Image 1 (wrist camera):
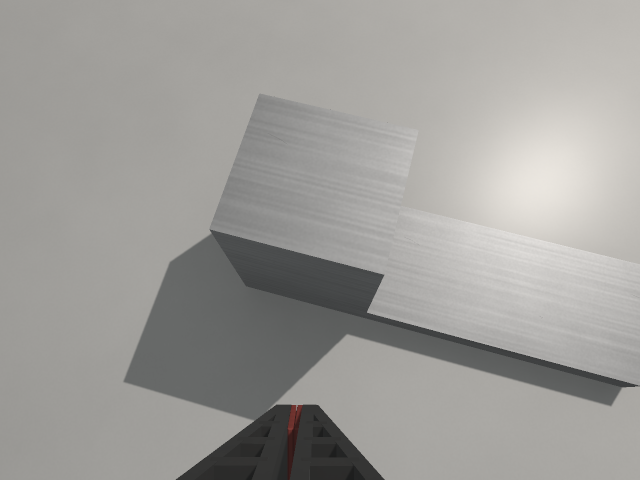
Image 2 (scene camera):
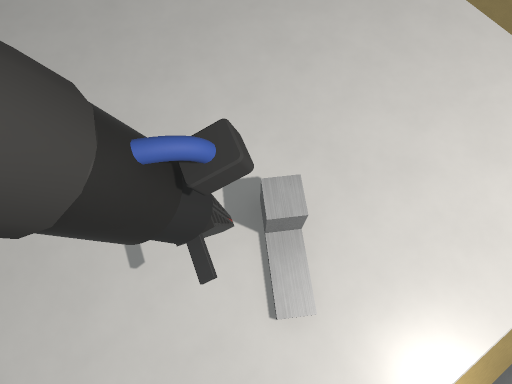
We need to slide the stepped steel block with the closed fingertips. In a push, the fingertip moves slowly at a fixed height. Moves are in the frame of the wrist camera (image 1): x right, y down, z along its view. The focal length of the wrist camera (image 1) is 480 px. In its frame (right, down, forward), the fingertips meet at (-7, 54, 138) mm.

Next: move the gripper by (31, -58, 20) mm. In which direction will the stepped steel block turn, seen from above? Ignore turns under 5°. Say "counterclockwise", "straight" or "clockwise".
counterclockwise

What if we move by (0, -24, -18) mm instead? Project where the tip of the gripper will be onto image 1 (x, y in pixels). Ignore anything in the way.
(293, 360)

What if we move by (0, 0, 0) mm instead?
(296, 429)

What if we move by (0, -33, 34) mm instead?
(301, 299)
